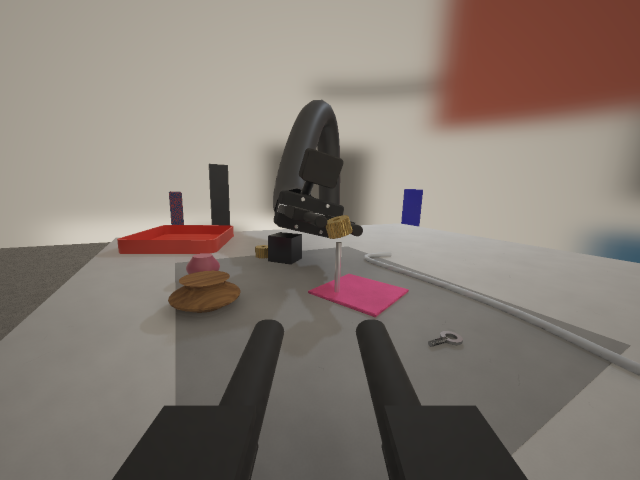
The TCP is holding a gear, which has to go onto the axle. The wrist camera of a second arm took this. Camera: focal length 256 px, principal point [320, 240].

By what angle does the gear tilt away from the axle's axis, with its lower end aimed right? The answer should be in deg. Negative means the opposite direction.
17.8
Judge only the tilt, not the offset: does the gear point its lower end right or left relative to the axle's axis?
Right
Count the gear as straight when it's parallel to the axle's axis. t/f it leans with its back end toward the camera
true
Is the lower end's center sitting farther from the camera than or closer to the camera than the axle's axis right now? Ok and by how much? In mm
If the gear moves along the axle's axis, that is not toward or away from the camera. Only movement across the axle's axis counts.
Unclear from this view: somewhere between 1.0 mm closer and 20.0 mm farther. A closer look or another angle would help.
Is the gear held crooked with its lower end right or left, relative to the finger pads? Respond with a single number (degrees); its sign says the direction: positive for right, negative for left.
32.8
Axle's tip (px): [338, 242]
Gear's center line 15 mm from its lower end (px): [336, 219]
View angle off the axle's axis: 78.7 degrees
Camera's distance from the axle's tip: 24.2 cm
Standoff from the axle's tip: 7.0 mm
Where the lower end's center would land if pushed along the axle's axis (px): [340, 241]
